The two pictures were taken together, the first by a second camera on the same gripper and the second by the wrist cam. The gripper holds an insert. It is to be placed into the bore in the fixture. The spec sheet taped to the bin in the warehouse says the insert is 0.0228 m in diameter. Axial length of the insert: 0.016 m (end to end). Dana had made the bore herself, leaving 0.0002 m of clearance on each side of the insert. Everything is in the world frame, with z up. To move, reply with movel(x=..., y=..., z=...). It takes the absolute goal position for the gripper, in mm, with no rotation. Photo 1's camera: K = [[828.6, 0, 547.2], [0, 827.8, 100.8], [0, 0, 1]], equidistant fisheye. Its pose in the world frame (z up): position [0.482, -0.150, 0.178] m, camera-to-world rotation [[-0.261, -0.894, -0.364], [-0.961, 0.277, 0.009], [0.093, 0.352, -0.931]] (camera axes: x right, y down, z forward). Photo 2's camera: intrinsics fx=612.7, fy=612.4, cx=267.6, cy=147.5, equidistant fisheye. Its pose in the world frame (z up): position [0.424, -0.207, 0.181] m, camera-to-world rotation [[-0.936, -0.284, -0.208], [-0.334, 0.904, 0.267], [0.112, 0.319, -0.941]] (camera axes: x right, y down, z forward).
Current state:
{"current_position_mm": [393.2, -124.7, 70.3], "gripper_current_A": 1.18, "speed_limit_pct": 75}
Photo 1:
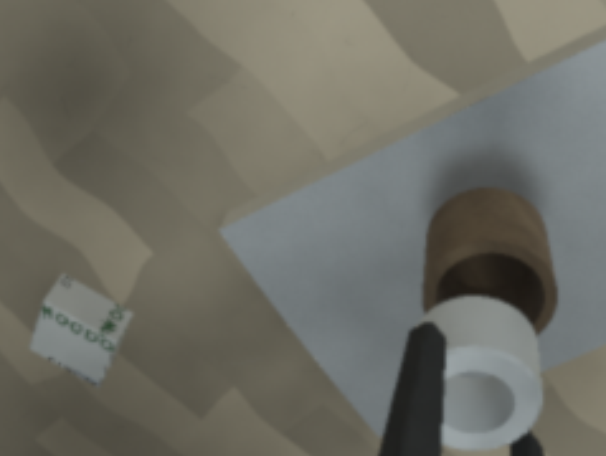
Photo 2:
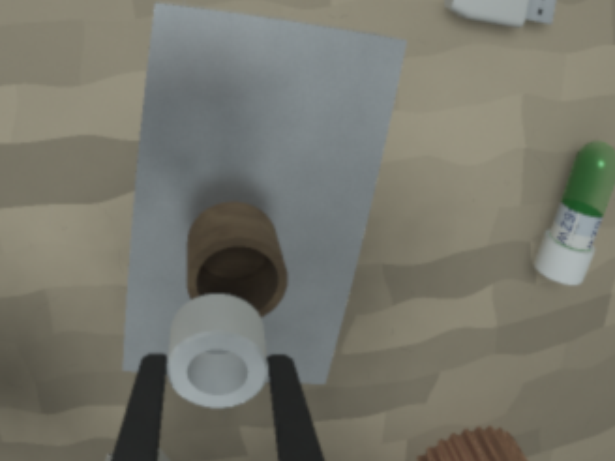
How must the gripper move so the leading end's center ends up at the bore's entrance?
movel(x=386.9, y=-126.6, z=46.3)

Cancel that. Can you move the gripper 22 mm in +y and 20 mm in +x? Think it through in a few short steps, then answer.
Now at [393.2, -124.7, 70.3]
Move by [20.0, 22.0, 0.0]
x: 393.2 + 20.0 = 413.2
y: -124.7 + 22.0 = -102.7
z: 70.3 + 0.0 = 70.3
Answer: movel(x=413.2, y=-102.7, z=70.3)
